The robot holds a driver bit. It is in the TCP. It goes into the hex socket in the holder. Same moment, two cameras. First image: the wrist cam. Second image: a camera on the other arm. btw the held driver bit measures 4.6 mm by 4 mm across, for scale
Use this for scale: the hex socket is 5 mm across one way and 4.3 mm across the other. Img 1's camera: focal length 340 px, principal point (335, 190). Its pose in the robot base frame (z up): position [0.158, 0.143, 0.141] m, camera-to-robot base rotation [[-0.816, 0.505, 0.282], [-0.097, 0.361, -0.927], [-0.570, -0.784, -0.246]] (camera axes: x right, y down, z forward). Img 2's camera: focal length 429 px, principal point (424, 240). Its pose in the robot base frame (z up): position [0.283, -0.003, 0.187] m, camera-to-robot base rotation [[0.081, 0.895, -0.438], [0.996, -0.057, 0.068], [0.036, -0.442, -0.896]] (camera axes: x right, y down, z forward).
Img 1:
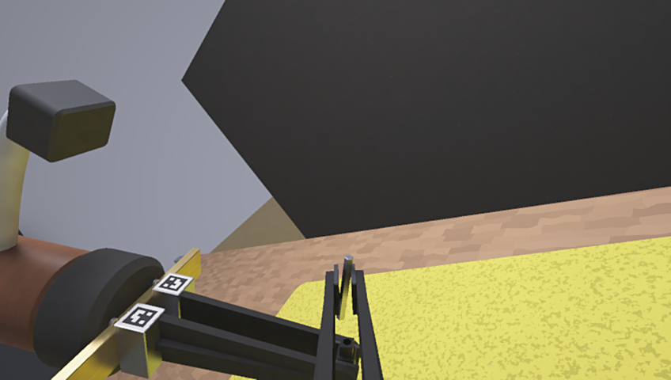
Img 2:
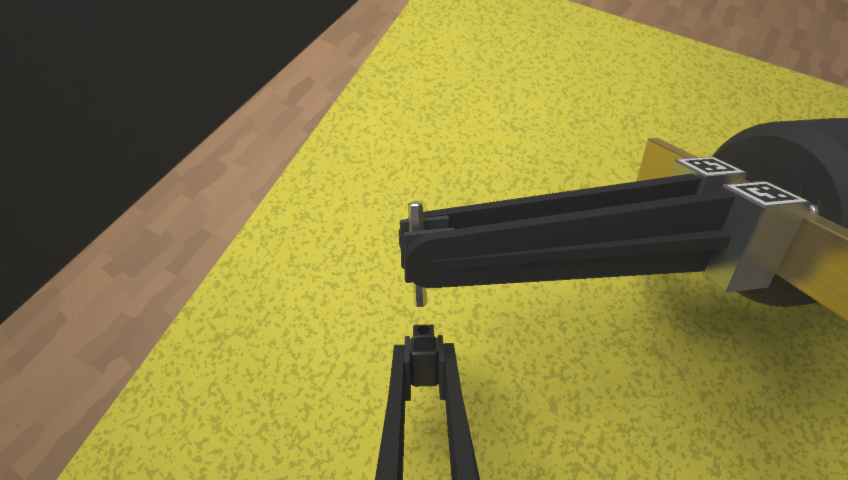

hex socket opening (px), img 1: (347, 341)
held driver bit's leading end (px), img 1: (340, 317)
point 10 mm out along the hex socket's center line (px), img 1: (347, 326)
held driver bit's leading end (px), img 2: (420, 304)
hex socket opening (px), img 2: (423, 329)
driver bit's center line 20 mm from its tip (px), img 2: (417, 251)
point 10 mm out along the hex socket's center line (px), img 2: (423, 307)
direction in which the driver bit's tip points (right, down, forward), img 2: [0.04, 0.92, 0.39]
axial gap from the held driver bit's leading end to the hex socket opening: 14.4 mm
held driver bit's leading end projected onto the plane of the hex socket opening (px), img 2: (421, 337)
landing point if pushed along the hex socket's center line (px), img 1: (339, 339)

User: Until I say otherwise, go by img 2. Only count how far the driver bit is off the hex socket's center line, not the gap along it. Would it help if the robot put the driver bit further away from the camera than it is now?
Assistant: Yes

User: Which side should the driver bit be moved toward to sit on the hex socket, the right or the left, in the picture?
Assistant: right

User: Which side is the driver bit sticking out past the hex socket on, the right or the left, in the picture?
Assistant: left

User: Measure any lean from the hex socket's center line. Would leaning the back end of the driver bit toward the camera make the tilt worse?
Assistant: No

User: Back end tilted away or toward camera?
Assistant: away

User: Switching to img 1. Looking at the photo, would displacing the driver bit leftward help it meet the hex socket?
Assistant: No
